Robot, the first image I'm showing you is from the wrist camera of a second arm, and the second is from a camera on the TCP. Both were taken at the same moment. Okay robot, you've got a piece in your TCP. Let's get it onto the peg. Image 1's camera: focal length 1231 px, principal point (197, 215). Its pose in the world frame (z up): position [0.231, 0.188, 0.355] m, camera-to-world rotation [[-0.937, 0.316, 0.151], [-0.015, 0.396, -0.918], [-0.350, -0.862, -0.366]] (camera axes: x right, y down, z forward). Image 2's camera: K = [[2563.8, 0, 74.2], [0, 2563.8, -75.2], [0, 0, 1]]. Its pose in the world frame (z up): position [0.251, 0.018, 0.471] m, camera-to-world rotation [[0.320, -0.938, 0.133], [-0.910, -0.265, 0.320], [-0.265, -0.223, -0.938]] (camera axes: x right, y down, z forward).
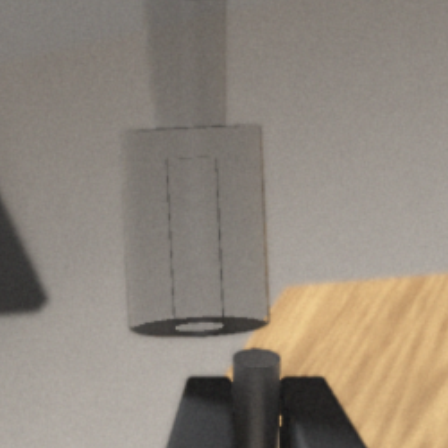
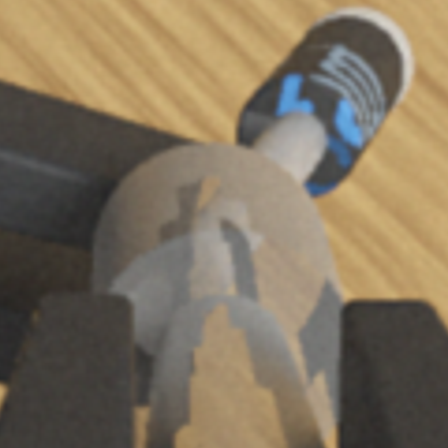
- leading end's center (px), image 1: (199, 326)
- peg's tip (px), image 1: (256, 357)
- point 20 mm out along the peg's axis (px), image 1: (259, 189)
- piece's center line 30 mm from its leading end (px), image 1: (187, 68)
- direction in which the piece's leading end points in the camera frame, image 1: [0.05, 1.00, 0.06]
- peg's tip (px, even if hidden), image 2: (159, 319)
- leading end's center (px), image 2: (210, 255)
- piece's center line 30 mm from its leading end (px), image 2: (226, 395)
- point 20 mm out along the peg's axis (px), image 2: (91, 408)
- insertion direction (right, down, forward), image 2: [0.26, -0.15, 0.96]
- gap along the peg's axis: 0.0026 m
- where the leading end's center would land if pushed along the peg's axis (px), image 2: (217, 245)
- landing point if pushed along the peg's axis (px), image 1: (199, 347)
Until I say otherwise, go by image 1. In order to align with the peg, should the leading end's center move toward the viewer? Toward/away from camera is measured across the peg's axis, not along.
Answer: yes
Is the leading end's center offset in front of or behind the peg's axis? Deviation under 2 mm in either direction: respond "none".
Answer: behind
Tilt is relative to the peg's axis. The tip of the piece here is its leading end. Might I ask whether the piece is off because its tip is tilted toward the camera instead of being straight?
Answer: Yes
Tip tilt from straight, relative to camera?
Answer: 13.4° toward the camera.
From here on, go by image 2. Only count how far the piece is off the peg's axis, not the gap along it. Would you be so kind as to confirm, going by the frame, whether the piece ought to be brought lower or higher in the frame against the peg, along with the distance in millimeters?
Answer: Lower, 5.8 mm
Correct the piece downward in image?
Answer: Yes
